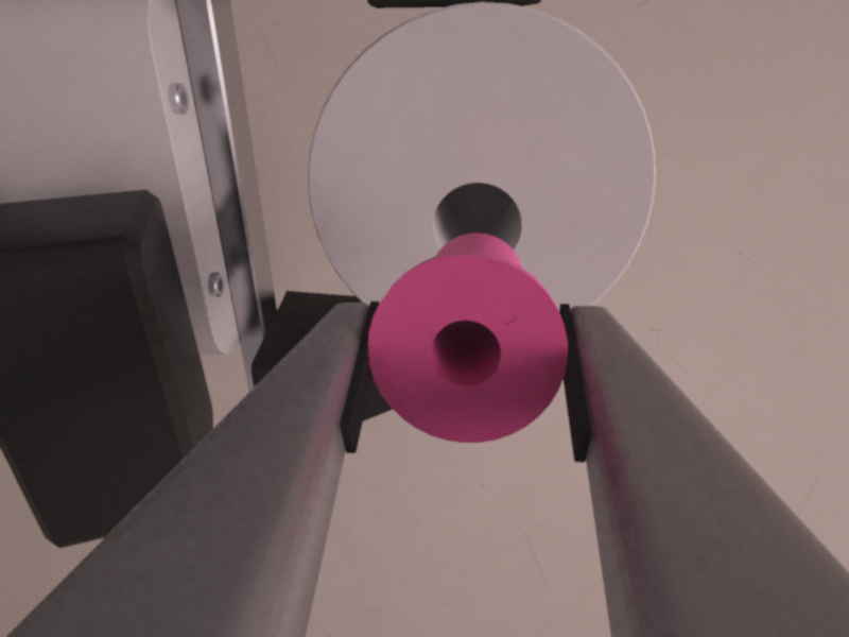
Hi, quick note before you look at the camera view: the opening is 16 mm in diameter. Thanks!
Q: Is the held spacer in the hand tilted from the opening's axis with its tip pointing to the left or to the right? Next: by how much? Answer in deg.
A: Right, 1°
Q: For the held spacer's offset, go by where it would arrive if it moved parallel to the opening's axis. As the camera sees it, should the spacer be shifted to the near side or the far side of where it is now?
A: the near side
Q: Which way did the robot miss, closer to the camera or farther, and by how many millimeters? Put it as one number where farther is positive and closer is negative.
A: +2.2 mm
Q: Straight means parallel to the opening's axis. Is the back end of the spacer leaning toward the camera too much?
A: Yes
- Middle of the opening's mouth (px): (476, 226)
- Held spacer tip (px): (475, 280)
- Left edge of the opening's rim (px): (432, 225)
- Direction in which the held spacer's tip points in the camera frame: [0.12, -0.29, 0.95]
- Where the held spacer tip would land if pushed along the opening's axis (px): (477, 238)
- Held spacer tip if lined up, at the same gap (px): (475, 267)
